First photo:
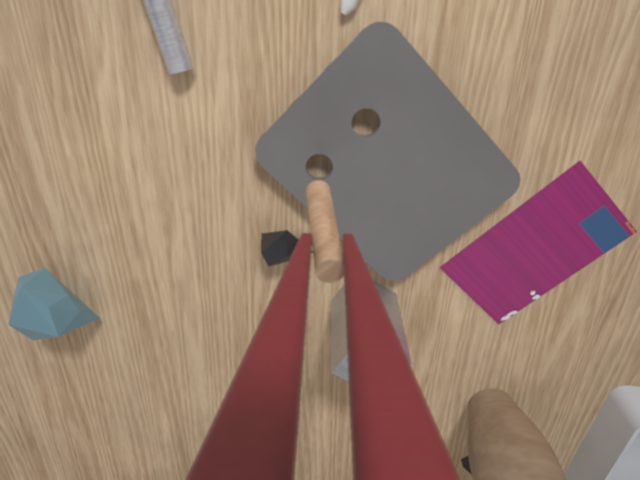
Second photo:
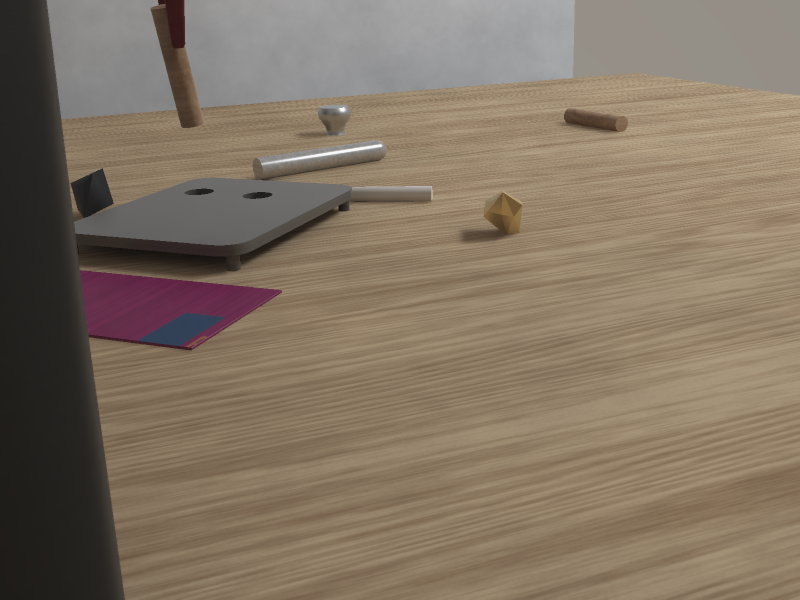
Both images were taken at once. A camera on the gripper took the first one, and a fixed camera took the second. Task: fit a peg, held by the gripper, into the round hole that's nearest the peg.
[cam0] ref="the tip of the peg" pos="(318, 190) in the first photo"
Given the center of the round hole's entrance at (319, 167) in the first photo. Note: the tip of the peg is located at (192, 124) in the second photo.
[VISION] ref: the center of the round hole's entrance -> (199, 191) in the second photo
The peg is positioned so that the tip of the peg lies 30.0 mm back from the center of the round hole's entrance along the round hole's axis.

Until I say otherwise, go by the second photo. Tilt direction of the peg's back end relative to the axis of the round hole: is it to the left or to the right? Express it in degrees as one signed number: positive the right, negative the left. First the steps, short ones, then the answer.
Tip at (192, 124)
50 mm back along its center line: (162, 7)
If it were straight, that would be at (180, 3)
The difference has a component of 17.7 px to the left
At about 2.47 px/mm, that's 17.7 / 2.47 = 7.2 mm
Its back end leans asin(7.2 / 50) = 8° that way, so its tip points to the right
So: -8

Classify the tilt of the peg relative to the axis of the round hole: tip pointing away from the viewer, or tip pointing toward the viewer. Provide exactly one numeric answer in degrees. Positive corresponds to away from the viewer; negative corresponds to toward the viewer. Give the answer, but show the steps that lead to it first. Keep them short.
If it were straight, the peg would be seen about 82° from end-on
It's seen about 74° from end-on
Its back end leans 82 - 74 = 8° toward the viewer, so its tip points away from the viewer
So: 8
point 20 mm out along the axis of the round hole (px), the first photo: (318, 182)
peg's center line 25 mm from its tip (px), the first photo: (323, 226)
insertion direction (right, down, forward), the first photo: [0.03, -0.46, 0.89]
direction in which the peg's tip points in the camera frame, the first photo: [-0.08, -0.60, 0.80]
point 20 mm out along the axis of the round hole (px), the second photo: (194, 146)
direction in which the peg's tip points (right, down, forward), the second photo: [0.15, 0.87, 0.46]
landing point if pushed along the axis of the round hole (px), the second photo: (199, 191)
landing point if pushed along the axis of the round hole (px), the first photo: (319, 167)
